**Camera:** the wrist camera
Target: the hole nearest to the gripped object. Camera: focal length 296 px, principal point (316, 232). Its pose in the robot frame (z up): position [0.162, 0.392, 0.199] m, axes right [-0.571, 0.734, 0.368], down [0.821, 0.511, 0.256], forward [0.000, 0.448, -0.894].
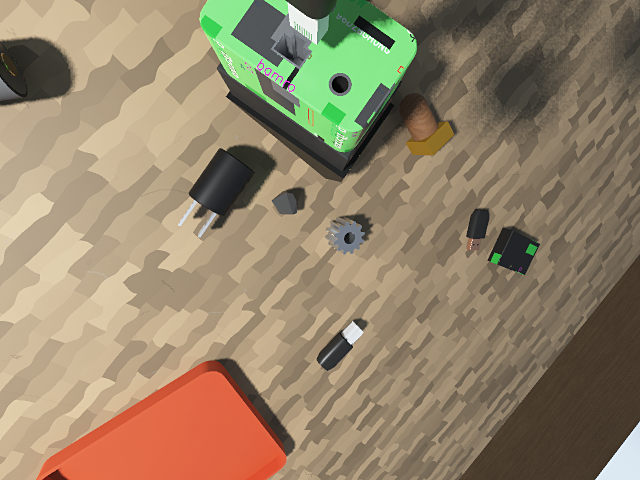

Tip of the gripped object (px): (309, 28)
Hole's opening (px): (291, 50)
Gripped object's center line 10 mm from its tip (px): (308, 6)
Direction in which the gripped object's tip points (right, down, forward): [-0.01, -0.01, 1.00]
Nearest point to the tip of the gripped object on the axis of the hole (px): (289, 30)
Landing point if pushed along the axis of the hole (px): (309, 48)

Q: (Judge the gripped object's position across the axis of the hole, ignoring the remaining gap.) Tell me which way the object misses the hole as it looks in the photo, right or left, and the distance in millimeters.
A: Right, 7 millimeters

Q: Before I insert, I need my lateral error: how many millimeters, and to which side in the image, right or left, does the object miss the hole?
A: 7 mm, right

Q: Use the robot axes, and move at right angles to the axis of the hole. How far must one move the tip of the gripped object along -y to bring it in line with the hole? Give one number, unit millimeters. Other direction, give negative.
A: 5

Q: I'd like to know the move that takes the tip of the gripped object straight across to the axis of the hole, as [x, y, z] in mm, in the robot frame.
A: [4.6, -4.7, -2.3]

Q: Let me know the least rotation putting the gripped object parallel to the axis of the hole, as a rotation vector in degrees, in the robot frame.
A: [0, 0, 0]

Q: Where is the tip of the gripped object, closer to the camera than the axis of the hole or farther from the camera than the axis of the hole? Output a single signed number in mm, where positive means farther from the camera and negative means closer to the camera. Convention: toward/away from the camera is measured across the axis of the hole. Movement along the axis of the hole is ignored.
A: 0
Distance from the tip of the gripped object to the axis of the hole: 7 mm
